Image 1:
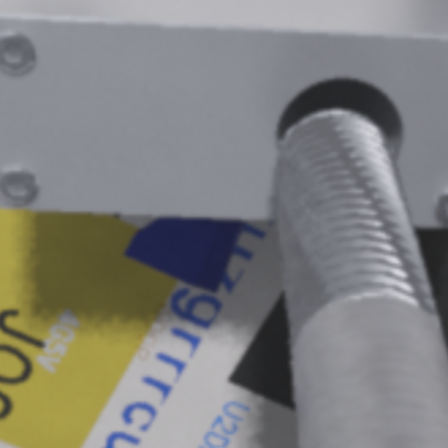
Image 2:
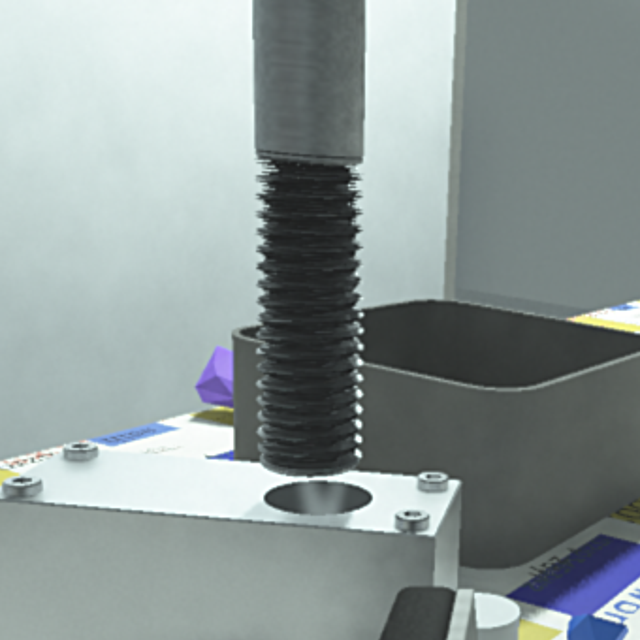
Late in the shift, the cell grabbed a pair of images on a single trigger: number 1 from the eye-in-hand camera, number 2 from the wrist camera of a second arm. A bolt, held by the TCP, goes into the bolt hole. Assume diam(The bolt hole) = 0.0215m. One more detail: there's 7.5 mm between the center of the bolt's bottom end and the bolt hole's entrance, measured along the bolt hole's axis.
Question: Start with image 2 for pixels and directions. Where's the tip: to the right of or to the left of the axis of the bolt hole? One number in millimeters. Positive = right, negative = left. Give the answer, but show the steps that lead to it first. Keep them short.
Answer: Tip at (310, 463), bolt hole at (318, 497)
Gap along the axis ≈ 7.5 mm
Pushed straight in, it lands at (309, 498)
Its miss has a component of 8.9 px left
Scale that way ≈ 5.14 px/mm
Offset = 8.9 / 5.14 = 1.7 mm
Answer: -1.7
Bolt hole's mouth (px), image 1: (339, 138)
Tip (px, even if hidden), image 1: (333, 164)
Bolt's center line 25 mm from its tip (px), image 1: (346, 234)
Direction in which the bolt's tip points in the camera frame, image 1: [0.01, -0.51, 0.86]
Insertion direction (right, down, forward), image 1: [0.00, -0.51, 0.86]
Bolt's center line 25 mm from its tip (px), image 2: (310, 339)
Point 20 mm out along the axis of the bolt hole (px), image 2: (319, 401)
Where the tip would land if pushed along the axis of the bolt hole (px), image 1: (330, 145)
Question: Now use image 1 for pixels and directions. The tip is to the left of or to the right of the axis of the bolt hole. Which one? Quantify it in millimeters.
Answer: 1.7 mm left
